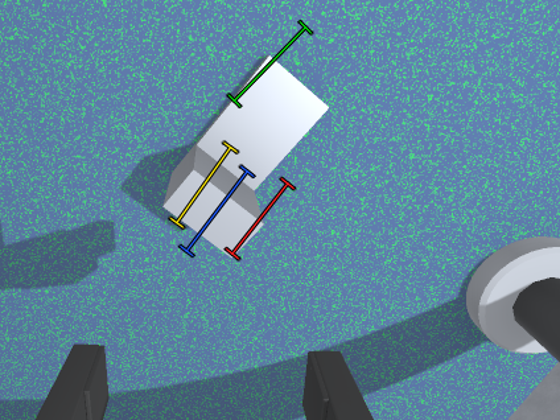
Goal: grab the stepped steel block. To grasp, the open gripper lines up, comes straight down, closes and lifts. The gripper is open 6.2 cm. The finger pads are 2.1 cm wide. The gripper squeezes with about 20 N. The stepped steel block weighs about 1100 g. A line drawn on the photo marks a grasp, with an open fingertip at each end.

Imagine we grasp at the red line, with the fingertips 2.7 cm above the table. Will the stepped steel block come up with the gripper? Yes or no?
No
